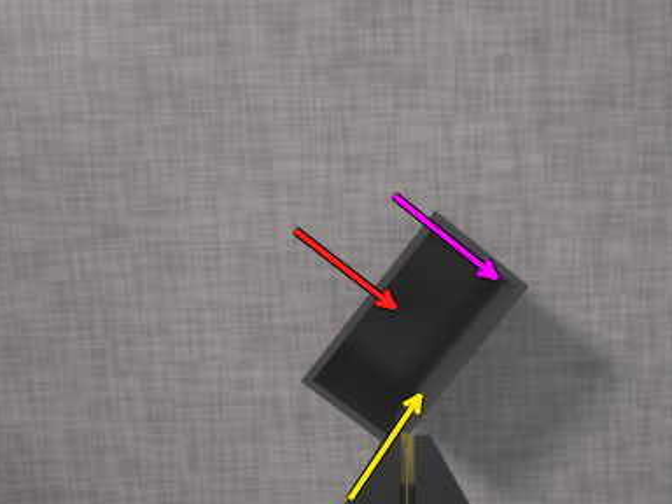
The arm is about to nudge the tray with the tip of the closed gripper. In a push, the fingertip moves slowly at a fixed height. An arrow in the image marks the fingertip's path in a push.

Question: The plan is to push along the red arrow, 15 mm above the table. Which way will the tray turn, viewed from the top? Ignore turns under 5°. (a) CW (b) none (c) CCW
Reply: b
